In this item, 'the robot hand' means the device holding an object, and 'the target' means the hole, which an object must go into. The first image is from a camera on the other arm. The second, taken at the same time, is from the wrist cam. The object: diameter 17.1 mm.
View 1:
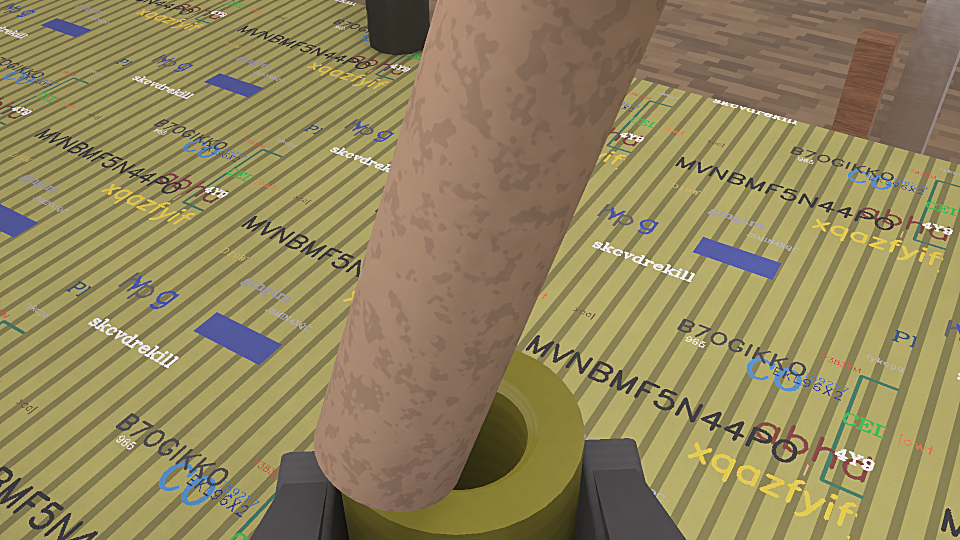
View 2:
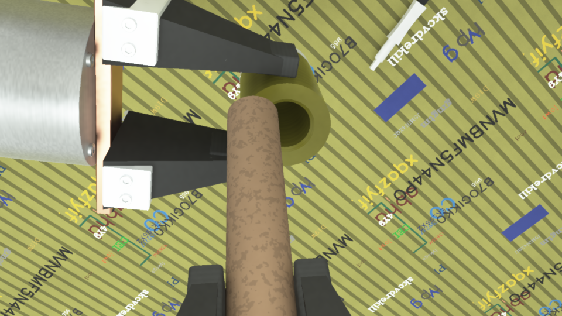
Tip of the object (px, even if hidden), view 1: (384, 461)
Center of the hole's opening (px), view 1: (459, 426)
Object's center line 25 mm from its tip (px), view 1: (444, 293)
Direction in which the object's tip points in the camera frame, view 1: [-0.30, 0.79, 0.54]
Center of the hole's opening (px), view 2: (285, 126)
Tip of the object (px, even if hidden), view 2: (252, 111)
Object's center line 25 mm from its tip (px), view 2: (254, 164)
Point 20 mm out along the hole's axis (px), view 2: (290, 150)
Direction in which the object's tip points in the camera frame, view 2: [-0.07, -0.71, 0.70]
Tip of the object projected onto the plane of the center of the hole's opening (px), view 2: (251, 100)
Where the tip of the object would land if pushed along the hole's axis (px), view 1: (391, 516)
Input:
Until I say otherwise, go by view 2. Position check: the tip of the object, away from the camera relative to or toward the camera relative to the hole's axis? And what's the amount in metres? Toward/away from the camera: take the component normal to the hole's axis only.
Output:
0.0121 m toward
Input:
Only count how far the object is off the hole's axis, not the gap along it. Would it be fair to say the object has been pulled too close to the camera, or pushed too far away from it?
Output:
pulled
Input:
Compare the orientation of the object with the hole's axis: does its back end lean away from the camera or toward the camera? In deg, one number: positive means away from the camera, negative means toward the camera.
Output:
18
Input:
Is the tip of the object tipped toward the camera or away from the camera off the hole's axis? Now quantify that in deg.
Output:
18° toward
